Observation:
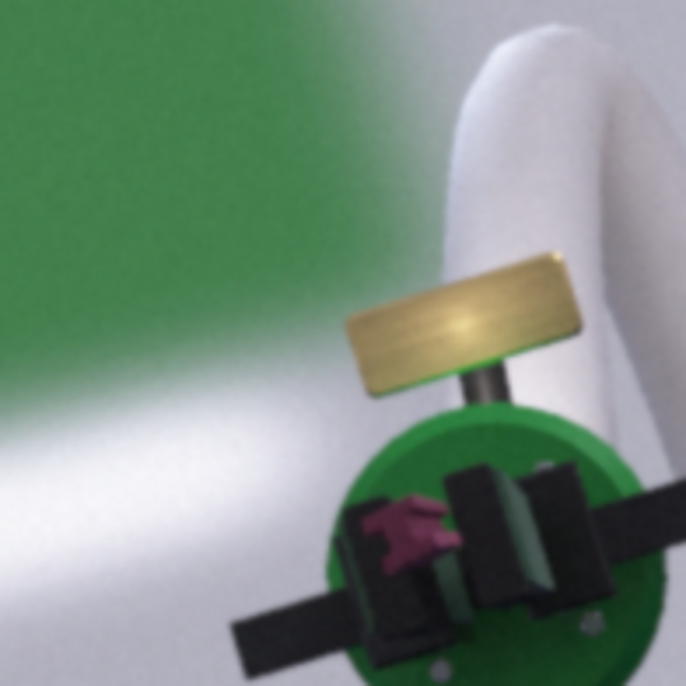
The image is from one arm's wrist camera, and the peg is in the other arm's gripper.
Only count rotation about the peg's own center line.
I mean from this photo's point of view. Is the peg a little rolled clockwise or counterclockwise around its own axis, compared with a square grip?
counterclockwise
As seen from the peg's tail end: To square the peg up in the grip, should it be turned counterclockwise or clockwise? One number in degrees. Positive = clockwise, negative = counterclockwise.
-11
